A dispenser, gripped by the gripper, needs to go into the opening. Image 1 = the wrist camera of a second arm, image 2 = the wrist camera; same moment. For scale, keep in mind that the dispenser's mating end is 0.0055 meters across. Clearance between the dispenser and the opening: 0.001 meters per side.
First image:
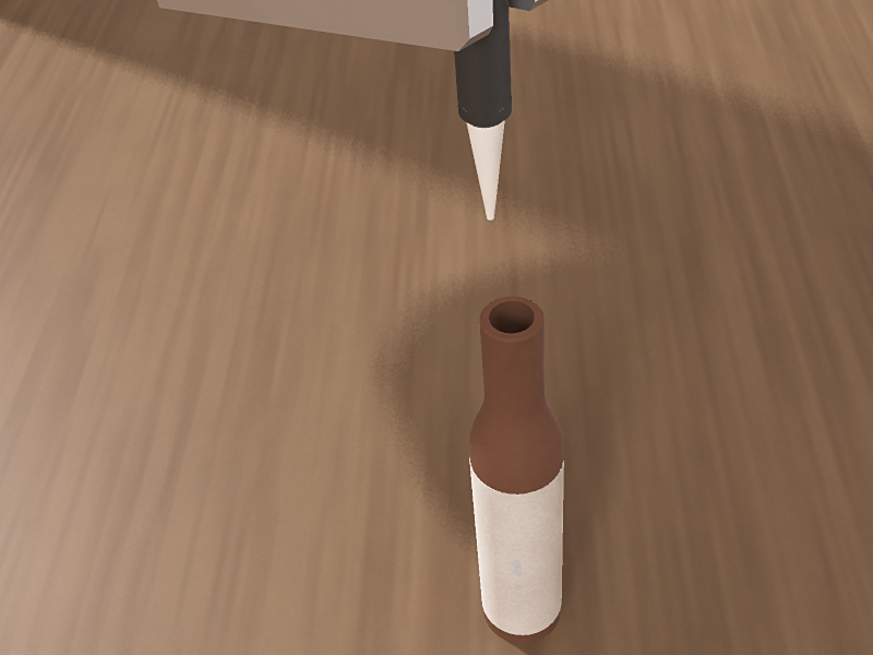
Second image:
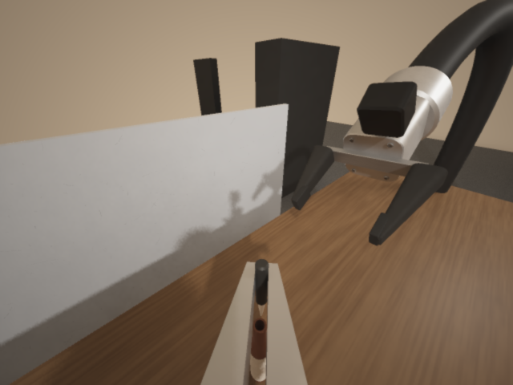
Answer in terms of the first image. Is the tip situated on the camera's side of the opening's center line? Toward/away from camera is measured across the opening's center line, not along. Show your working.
The first image: tip at (490, 217), opening at (511, 317)
The second image: tip at (261, 315), opening at (259, 325)
Let g be the gap along the axis, d the offset away from the first image's camera, and s the offset to the right in the first image
s ≈ -2.6 mm
In the first image it looks 15.0 mm out along the axis: 0.7 g + 0.71 d + 0.01 s = 15.0
In the second image it looks 5.5 mm out along the axis: 0.4 g - 0.63 d + 0.66 s = 5.5
Solving: g = 20.1 mm, d = 1.3 mm
Final answer: no
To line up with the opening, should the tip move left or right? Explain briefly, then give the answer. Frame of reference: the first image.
Tip at (490, 217), opening at (511, 317)
Gap along the axis ≈ 20.0 mm
Pushed straight in, it lands at (495, 312)
Its miss has a component of 16.1 px left
Scale that way ≈ 6.15 px/mm
Offset = 16.1 / 6.15 = 2.6 mm
Final answer: right
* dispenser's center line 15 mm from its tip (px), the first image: (486, 135)
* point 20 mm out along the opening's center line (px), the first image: (508, 222)
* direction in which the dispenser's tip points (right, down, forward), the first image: [0.07, 0.70, 0.72]
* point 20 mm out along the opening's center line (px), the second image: (259, 311)
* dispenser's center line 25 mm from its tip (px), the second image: (261, 293)
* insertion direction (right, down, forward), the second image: [0.01, 0.85, 0.53]
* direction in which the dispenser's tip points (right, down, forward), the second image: [0.01, 0.85, 0.53]
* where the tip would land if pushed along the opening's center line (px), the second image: (261, 329)
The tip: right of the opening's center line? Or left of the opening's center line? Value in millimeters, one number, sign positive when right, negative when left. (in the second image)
1.0
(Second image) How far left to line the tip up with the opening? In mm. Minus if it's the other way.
1.0
